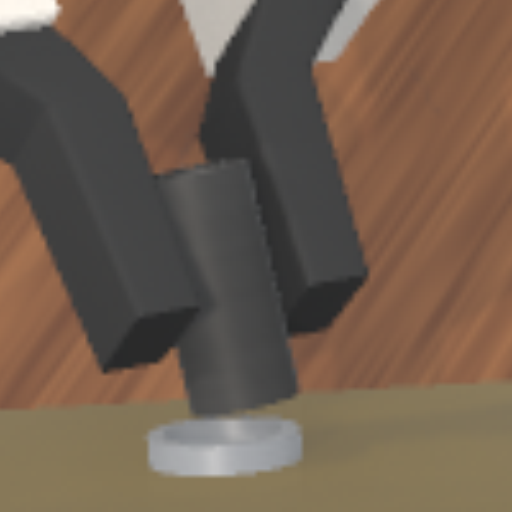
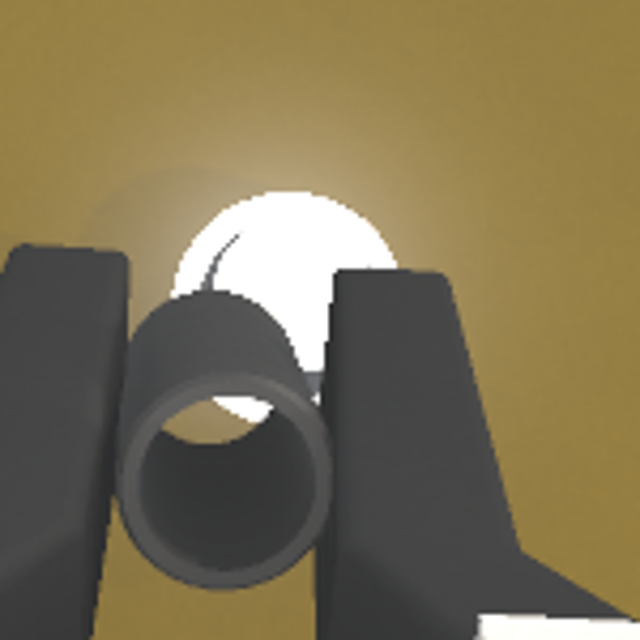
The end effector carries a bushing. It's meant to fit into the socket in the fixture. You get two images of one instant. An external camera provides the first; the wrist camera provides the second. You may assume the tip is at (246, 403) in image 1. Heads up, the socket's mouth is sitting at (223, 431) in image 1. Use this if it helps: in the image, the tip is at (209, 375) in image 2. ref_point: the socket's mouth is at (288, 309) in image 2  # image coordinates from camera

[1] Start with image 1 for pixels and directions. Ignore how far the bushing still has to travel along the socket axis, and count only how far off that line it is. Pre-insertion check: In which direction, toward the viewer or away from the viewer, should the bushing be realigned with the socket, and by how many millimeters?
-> Toward the viewer, 7 mm
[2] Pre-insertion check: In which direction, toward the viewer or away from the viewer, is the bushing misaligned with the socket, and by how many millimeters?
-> Away from the viewer, 7 mm
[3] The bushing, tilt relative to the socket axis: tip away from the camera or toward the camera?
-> toward
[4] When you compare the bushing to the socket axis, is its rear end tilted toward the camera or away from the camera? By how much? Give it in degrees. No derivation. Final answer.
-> away, 3.6°
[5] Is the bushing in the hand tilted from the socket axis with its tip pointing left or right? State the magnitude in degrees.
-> right, 8.7°
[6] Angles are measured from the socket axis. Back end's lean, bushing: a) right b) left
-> b
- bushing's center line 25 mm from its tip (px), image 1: (193, 183)
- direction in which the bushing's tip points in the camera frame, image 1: [0.19, 0.93, 0.33]
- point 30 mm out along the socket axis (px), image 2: (277, 345)
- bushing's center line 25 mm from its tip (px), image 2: (226, 475)
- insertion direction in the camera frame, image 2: [-0.03, 0.05, 1.00]
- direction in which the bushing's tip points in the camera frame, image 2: [-0.13, -0.08, 0.99]
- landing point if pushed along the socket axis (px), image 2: (211, 373)
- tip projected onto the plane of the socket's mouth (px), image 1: (247, 418)
